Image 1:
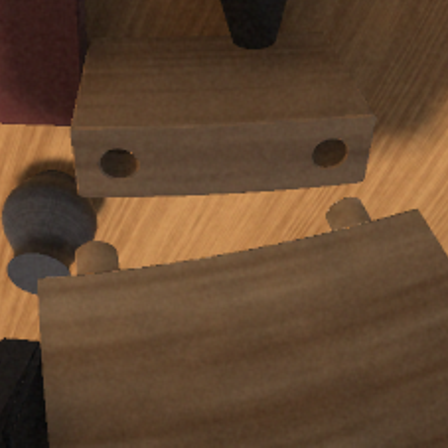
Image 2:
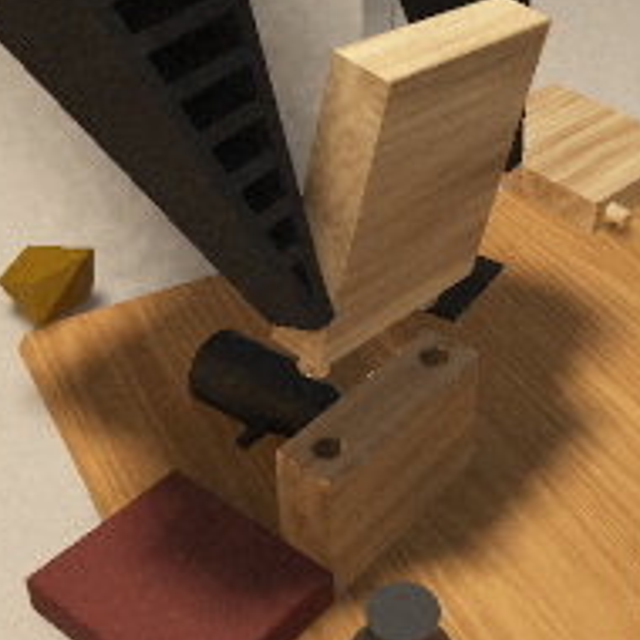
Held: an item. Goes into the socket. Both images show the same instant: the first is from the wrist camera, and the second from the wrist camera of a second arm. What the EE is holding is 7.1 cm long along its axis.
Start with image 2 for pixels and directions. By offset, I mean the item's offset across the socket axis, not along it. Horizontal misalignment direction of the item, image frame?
left
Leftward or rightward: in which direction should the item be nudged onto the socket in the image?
Rightward
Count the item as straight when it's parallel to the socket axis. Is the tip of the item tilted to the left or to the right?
The tip is tilted to the left.
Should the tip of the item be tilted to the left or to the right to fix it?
The tip should be tilted to the right.
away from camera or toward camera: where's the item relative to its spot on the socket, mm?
toward camera, 1.0 mm
